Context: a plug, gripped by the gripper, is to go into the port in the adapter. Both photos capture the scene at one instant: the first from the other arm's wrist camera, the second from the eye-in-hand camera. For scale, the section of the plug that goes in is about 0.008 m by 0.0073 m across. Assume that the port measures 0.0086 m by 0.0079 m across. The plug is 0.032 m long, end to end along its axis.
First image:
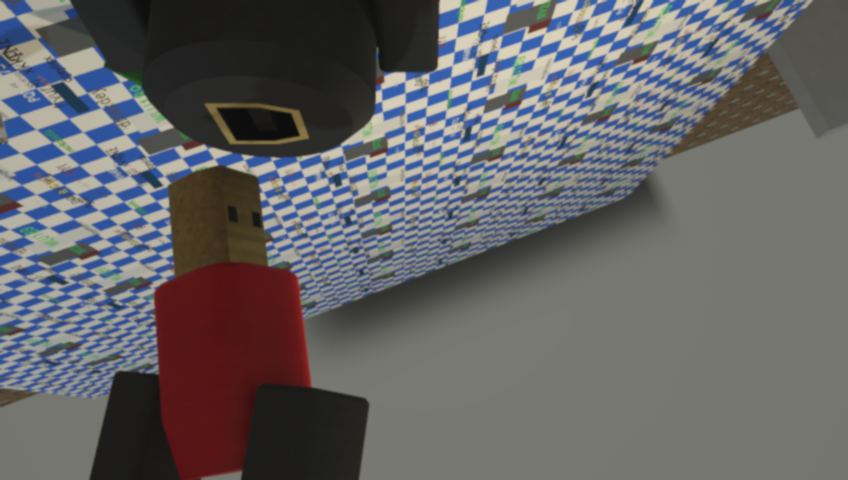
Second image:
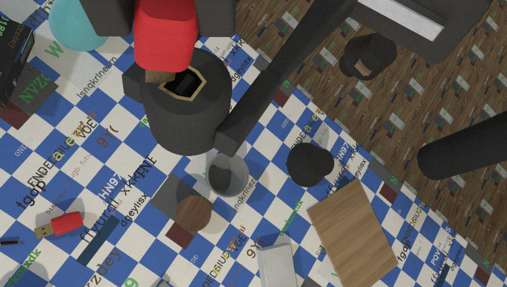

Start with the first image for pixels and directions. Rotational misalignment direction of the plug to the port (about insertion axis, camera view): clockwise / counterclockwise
counterclockwise

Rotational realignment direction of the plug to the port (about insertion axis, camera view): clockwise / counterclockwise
clockwise

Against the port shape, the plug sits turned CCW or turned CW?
CCW

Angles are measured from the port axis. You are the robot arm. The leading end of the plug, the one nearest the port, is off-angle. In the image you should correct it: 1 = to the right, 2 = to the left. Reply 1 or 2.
1

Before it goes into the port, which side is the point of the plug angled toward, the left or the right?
It's angled toward the left.

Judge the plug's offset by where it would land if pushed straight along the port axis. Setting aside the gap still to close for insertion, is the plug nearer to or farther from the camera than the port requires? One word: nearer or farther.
farther

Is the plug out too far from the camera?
Yes

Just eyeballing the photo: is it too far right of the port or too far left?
It's too far left.

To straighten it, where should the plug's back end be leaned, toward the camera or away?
It should be leaned away from the camera.
